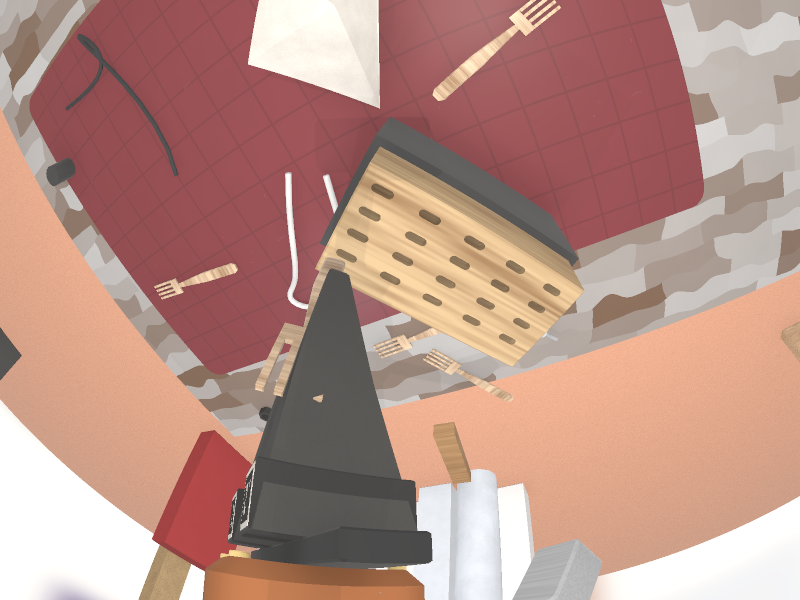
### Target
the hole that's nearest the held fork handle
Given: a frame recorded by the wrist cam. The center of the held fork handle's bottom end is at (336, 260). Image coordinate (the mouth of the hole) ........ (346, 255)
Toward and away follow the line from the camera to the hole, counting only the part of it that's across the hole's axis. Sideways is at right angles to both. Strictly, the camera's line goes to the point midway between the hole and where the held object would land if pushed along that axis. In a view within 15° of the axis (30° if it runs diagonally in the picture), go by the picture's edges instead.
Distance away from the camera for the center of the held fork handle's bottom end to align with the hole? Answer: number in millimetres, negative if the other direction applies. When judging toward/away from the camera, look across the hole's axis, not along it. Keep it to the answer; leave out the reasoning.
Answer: 0.5
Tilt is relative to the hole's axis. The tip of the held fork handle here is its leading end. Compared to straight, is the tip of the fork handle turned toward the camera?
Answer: No
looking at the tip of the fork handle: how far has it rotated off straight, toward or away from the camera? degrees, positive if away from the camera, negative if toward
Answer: +13.6°
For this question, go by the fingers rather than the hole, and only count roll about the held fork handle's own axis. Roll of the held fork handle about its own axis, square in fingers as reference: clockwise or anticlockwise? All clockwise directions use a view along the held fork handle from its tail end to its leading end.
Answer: anticlockwise
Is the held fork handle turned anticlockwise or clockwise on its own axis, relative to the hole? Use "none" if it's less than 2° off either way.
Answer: anticlockwise
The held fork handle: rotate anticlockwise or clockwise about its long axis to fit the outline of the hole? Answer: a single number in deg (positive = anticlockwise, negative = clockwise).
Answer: -13.2
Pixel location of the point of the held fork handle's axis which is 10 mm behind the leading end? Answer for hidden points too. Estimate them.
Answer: (333, 265)
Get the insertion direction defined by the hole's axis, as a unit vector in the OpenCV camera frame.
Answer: [0.08, -0.56, 0.82]
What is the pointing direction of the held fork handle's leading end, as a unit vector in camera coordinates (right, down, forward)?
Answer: [-0.04, -0.38, 0.92]
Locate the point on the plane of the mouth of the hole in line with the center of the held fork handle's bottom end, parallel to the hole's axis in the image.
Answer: (339, 252)
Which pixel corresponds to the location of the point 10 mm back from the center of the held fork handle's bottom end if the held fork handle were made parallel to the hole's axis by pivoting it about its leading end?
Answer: (331, 269)
